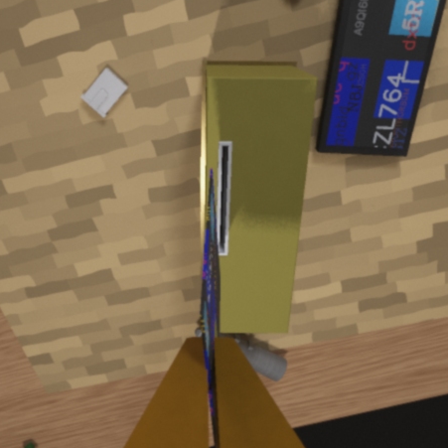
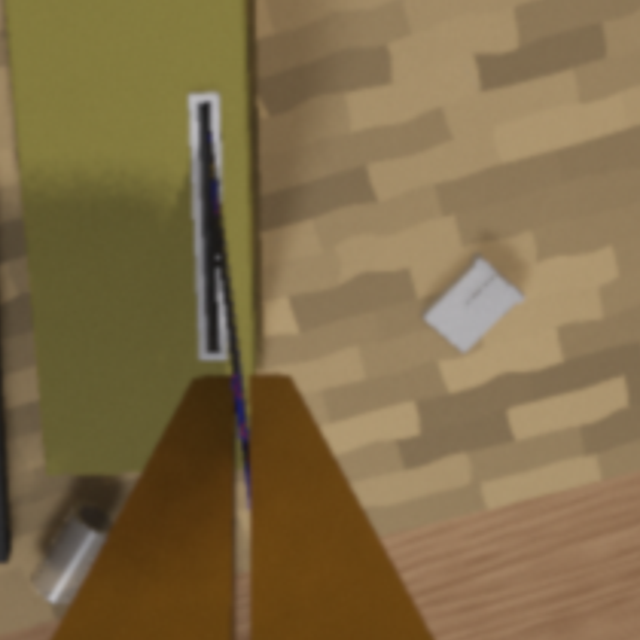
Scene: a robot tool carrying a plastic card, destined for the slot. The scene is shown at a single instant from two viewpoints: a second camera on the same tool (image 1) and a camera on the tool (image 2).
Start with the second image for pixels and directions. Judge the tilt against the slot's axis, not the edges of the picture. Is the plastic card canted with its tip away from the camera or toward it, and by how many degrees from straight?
Tip away from the camera, 6°

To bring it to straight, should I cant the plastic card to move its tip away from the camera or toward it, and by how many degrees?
Tip toward the camera, 6°

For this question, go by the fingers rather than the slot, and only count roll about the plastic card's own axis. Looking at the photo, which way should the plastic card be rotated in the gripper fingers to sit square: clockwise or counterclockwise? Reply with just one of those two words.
clockwise

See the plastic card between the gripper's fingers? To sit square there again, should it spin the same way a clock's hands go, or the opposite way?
It should spin the same way as a clock's hands, by 5°.

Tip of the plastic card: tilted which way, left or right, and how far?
2° to the left

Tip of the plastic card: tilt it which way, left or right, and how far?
2° to the right

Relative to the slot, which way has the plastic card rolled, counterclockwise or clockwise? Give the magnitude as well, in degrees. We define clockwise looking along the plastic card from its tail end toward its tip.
counterclockwise, 5 degrees

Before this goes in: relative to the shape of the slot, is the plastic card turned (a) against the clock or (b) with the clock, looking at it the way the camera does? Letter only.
a

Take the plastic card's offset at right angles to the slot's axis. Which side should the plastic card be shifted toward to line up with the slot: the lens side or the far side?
the far side

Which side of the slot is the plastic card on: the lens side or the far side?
the lens side
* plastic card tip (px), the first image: (215, 226)
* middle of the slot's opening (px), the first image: (223, 202)
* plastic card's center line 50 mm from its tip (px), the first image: (213, 302)
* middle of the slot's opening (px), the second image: (208, 232)
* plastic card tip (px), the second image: (228, 273)
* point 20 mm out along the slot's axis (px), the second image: (206, 264)
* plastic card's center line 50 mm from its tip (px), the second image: (235, 353)
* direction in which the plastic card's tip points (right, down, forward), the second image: [-0.06, -0.25, 0.97]
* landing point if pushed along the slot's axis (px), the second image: (229, 229)
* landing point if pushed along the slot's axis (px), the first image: (214, 203)

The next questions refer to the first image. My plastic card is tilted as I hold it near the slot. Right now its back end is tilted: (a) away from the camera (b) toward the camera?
a
